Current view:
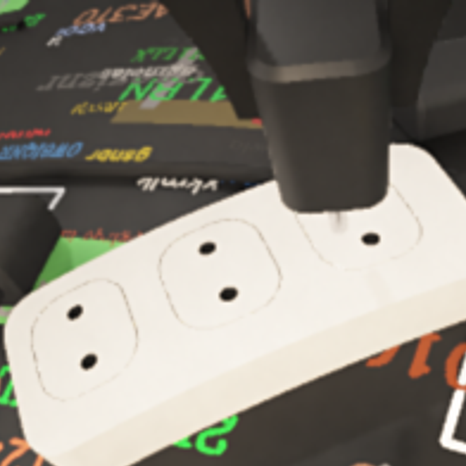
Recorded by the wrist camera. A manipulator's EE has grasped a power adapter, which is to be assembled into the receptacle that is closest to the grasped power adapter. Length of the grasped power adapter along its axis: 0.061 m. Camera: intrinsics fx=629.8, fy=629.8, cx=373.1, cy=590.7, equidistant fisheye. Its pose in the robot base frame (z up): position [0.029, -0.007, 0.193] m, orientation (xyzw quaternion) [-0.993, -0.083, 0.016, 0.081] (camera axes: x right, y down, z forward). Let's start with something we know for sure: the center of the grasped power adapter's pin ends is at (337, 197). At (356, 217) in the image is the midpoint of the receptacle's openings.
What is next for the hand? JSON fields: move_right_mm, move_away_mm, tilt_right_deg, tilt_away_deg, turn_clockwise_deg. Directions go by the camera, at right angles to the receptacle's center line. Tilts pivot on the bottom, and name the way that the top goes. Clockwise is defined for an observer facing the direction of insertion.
{"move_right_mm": 4.5, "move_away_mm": 11.1, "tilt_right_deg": 0, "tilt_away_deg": 9, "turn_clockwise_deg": -21}
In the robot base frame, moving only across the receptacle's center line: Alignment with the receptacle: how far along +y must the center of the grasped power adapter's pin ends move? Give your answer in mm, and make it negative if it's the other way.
11.8
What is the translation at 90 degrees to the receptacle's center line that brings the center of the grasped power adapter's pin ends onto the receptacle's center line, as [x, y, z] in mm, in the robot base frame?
[1.7, 11.8, 0.0]
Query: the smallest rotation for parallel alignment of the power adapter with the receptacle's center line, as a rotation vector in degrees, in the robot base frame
[-8, -2, 0]
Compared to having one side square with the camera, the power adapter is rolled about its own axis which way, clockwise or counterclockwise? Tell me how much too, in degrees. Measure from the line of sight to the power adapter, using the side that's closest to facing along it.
2° clockwise
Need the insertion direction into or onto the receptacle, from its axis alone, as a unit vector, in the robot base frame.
[0.00, 0.00, -1.00]
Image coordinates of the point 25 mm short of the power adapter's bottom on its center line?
(330, 132)
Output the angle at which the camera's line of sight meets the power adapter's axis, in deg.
37
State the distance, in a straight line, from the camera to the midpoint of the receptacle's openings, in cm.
18.5 cm
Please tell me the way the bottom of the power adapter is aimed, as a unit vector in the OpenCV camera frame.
[0.01, 0.01, 1.00]
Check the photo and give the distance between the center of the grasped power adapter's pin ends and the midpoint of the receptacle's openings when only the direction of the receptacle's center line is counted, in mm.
19.4
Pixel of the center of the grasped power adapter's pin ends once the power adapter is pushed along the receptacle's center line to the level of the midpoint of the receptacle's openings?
(342, 246)
